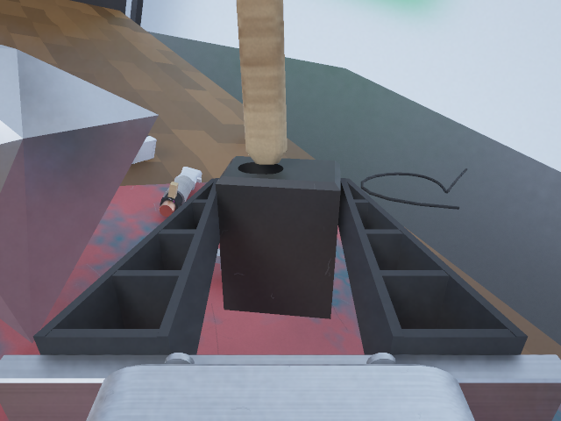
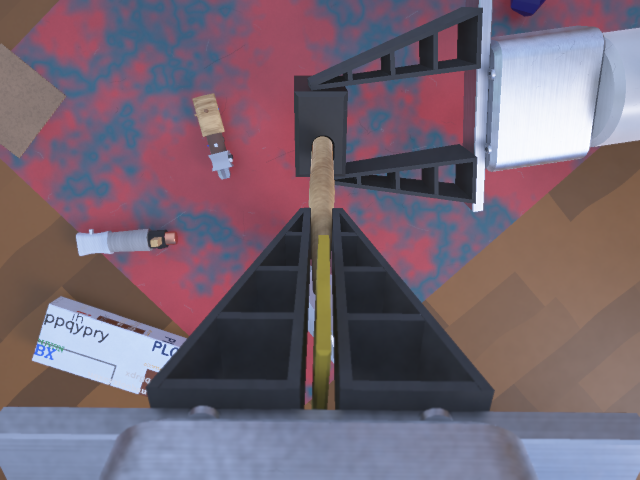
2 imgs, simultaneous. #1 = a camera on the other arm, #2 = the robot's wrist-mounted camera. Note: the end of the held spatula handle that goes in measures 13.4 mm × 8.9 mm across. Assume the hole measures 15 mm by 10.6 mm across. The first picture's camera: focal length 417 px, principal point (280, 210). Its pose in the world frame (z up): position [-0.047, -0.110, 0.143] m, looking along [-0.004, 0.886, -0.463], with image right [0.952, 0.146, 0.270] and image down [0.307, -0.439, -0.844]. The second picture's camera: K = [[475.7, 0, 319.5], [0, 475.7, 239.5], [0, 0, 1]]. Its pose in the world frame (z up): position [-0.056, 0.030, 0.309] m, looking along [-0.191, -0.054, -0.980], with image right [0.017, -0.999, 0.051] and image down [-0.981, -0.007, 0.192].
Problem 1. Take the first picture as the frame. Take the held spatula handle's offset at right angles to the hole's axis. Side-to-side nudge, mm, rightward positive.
-2.1 mm
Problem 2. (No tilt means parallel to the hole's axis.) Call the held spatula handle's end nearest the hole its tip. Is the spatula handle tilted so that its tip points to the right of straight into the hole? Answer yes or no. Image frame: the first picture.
yes
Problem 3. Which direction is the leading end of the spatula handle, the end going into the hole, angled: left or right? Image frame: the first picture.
right
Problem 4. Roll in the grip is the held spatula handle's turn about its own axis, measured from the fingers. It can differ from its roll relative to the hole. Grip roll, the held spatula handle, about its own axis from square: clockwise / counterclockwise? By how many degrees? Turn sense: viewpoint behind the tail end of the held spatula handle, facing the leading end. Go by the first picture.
clockwise, 2°
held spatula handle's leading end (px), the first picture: (267, 162)
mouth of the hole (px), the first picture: (260, 168)
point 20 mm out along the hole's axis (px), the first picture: (259, 106)
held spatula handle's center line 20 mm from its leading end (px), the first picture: (264, 99)
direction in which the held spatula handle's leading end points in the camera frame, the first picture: [0.03, 0.92, 0.39]
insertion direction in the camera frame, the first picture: [-0.01, 0.90, 0.44]
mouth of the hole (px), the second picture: (323, 151)
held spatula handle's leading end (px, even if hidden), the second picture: (322, 148)
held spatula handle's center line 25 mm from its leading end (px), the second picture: (321, 168)
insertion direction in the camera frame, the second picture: [-0.04, -0.45, 0.89]
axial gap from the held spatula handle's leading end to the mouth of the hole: 2.0 mm
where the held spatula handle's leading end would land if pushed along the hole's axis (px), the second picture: (321, 147)
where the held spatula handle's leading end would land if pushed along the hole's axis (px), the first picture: (267, 167)
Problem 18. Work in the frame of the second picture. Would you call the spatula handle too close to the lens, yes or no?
Yes
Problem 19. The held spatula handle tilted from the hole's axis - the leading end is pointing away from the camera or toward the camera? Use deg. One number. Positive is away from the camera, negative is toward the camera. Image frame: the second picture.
-2
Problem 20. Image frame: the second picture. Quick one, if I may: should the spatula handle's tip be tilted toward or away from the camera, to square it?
Away
